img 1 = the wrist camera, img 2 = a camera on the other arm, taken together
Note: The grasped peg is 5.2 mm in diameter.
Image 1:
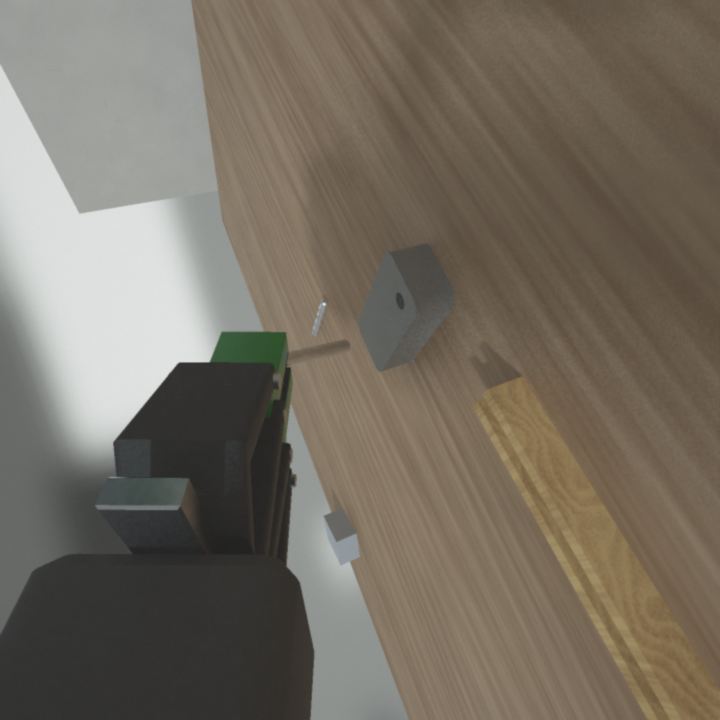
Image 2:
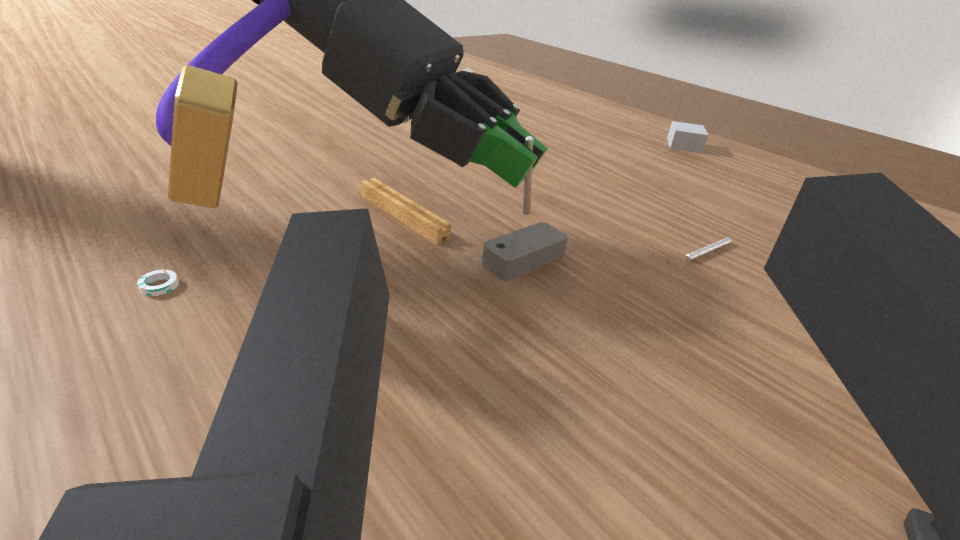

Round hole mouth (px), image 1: x=399, y=301
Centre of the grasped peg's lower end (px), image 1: x=348, y=345
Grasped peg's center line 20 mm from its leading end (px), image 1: x=300, y=355
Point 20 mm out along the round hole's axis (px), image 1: x=349, y=315
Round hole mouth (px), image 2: x=500, y=245
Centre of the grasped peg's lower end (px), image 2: x=526, y=213
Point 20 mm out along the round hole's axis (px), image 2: x=503, y=219
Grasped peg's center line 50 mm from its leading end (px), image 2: x=528, y=144
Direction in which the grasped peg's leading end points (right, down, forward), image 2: [0.03, 0.76, 0.65]
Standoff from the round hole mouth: 17.2 mm
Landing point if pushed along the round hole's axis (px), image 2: x=523, y=235
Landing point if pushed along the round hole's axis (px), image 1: x=386, y=333
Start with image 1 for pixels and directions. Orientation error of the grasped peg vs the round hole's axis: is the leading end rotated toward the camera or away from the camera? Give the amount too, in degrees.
Away, 8°
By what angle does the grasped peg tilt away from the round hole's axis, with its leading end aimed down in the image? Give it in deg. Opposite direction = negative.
+4
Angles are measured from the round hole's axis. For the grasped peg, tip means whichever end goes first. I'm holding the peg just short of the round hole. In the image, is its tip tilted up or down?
Down
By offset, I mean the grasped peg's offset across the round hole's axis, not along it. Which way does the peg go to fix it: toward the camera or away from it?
Toward the camera, 20.2 mm.
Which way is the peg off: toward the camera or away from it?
Away from the camera, 20.2 mm.
